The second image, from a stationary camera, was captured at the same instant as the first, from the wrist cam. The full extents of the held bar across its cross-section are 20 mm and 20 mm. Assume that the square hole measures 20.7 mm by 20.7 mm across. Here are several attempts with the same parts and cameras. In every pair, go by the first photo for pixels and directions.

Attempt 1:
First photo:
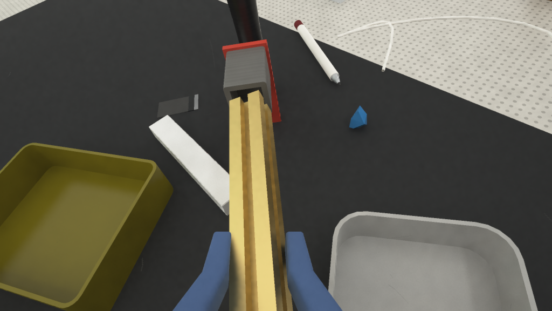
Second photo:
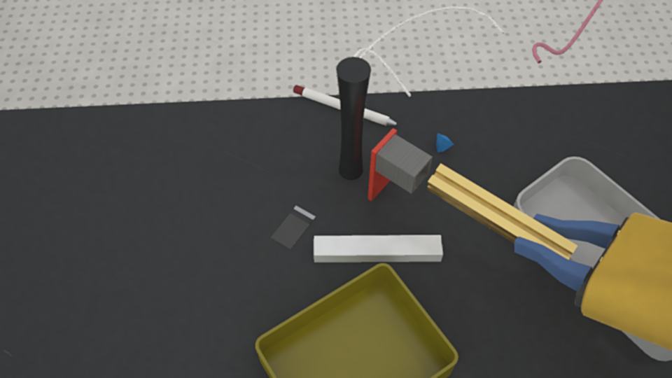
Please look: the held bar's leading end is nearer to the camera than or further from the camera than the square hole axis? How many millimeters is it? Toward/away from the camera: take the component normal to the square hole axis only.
nearer, 5.1 mm

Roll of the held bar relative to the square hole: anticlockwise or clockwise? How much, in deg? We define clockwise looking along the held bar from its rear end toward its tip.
anticlockwise, 13 degrees

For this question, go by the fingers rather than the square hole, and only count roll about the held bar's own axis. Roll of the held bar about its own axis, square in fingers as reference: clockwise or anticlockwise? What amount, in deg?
anticlockwise, 24 degrees
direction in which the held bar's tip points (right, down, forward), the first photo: [-0.08, -0.80, 0.59]
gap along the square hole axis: 10.4 mm

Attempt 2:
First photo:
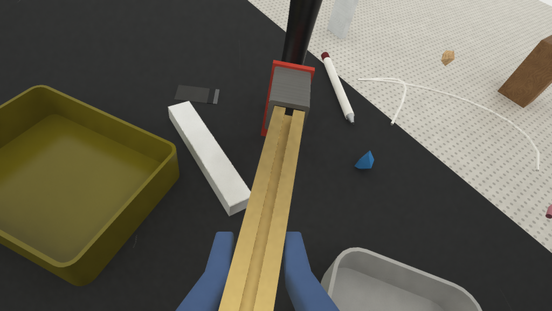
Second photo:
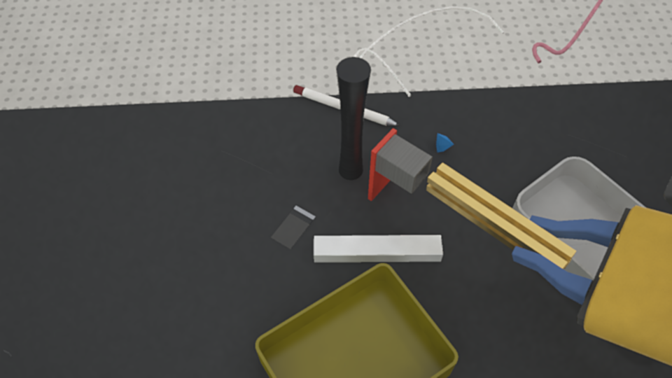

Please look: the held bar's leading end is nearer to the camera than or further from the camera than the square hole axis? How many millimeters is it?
nearer, 9.1 mm

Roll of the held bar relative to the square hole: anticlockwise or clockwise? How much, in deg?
anticlockwise, 2 degrees

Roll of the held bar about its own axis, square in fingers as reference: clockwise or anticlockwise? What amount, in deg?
clockwise, 5 degrees
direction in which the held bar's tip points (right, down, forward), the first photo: [0.17, -0.71, 0.69]
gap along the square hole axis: 11.8 mm
